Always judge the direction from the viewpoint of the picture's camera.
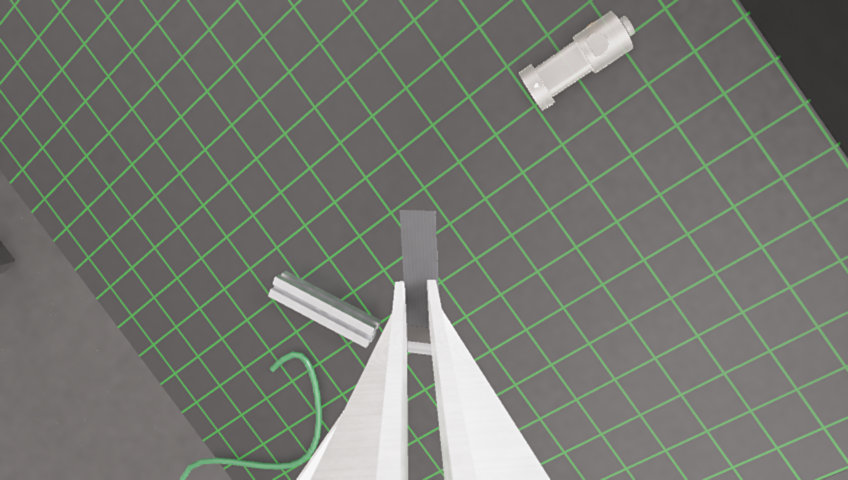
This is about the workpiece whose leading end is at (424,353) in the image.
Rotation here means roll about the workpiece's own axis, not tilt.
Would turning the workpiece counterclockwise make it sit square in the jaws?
yes
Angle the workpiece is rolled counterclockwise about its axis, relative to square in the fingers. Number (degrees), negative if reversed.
-22
